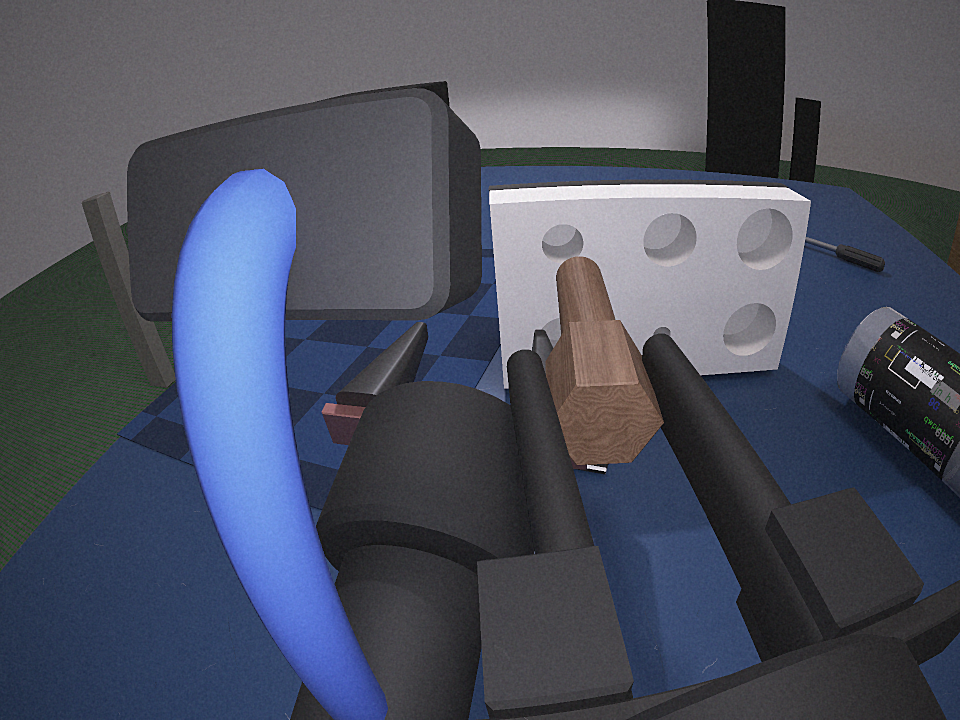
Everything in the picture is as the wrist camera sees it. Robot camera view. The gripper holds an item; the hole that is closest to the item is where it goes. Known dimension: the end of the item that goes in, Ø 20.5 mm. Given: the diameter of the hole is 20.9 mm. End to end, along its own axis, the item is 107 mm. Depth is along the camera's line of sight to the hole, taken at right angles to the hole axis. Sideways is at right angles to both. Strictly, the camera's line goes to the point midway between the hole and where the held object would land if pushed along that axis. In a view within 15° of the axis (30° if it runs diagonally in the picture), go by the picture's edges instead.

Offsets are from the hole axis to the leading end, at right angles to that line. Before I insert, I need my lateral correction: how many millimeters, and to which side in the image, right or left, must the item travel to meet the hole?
1.7 mm, left

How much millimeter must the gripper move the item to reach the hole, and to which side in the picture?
1.7 mm to the left

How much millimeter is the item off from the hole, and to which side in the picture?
1.7 mm to the right

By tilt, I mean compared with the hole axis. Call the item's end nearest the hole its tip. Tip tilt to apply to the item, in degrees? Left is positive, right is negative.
+3°

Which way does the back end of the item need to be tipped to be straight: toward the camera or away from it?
The back end needs to be tipped away from the camera.

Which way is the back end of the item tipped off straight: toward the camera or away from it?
The back end is tipped toward the camera.

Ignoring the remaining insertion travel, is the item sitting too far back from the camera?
Yes.

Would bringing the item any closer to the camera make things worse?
No
